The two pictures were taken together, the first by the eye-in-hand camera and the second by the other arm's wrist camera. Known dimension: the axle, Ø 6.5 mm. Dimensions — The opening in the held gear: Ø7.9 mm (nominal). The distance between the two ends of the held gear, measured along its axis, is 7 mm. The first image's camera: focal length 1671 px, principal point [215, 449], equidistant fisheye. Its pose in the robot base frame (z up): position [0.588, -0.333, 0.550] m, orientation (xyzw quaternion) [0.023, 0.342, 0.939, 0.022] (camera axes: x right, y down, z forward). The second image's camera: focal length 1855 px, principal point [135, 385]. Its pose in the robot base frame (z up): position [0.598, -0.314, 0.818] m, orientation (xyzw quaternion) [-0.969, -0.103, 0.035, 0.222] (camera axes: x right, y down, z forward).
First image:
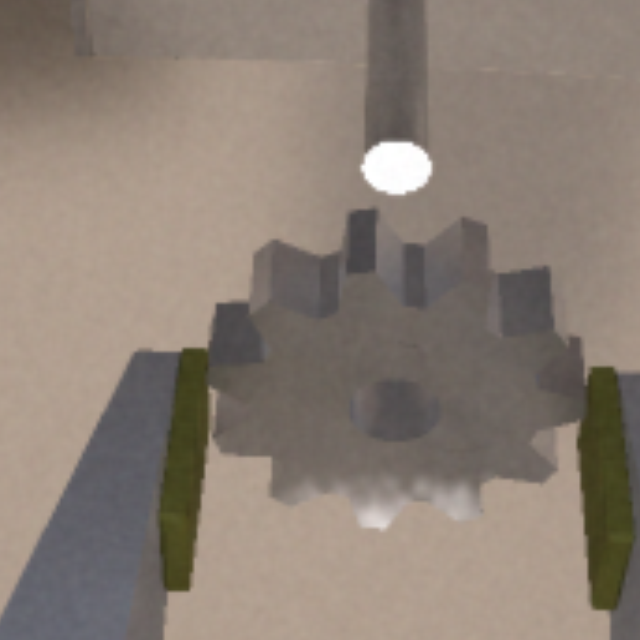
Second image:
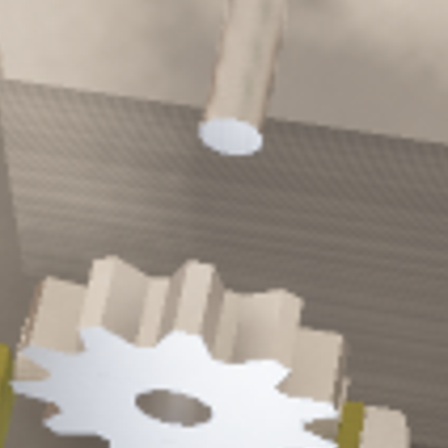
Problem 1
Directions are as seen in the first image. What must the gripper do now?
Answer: It's lined up and straight, so push it straight on.
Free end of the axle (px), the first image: [396, 167]
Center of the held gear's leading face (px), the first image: [395, 347]
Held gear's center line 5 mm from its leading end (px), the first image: [395, 390]
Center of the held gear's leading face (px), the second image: [187, 342]
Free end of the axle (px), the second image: [230, 136]
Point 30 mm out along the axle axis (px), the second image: [178, 390]
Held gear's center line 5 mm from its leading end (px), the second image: [178, 386]
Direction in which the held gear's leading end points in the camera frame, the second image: [0.19, -0.88, 0.42]
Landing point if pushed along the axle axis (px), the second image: [230, 138]
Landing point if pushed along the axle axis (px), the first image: [397, 165]
